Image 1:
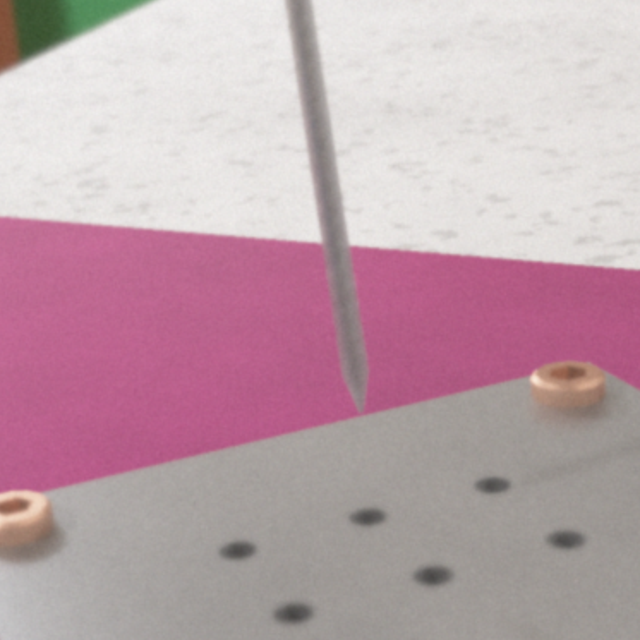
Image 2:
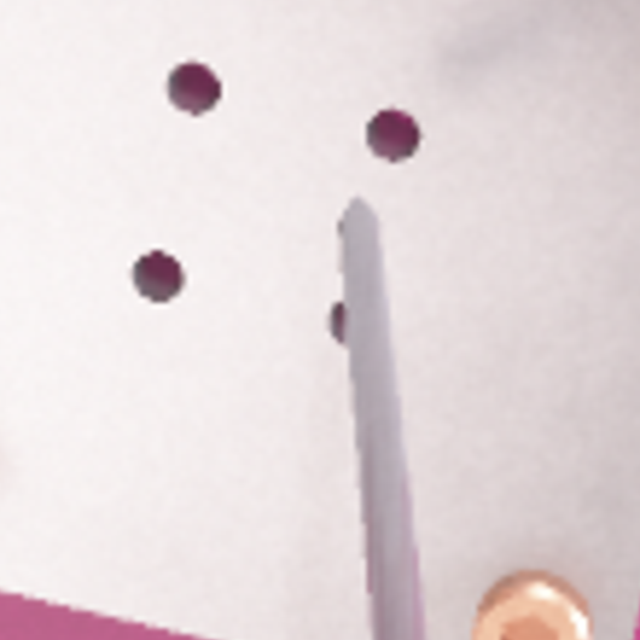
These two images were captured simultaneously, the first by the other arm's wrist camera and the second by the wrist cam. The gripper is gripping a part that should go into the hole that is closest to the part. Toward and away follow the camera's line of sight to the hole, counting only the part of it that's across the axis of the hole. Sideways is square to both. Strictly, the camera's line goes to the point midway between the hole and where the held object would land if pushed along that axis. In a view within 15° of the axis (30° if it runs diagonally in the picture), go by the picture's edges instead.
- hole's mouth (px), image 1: (368, 517)
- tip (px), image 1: (361, 412)
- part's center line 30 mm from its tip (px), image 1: (301, 18)
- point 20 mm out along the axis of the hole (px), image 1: (351, 275)
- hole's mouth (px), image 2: (393, 135)
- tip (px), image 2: (356, 197)
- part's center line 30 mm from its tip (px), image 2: (390, 540)
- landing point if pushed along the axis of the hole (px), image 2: (392, 135)
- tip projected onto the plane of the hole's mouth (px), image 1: (368, 517)
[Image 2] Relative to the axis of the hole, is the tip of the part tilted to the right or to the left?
left
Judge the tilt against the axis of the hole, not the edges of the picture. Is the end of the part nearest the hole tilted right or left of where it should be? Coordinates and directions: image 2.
left
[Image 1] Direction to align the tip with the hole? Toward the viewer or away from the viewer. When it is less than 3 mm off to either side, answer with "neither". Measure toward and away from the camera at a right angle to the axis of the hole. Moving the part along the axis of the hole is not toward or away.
neither
